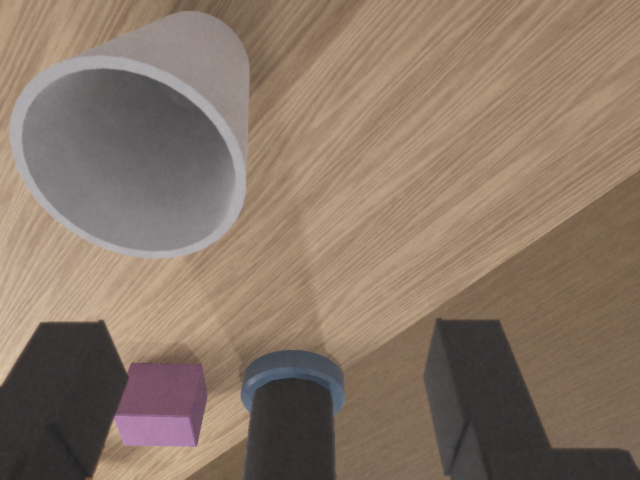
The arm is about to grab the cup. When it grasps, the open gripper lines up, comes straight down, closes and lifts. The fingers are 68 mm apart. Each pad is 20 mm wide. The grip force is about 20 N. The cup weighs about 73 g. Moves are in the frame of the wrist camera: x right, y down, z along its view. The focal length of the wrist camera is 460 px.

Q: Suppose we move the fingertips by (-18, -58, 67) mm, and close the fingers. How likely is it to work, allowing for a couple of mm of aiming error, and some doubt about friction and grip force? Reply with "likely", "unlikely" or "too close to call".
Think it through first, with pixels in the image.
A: Open fingertips: (148, 146) and (335, 145)
Their height above the table: 90 mm
Way in: clear.
The fingers overlap it by 18 mm from their tips.
Width at the pads: 6 mm
Once gripped, the pads press on it about 10° from head-on.
Weight: about 73 g
Center of mass: (173, 106), 34 mm horizontally from the middle of where it's gripped
The pads can hold that.
Answer: likely
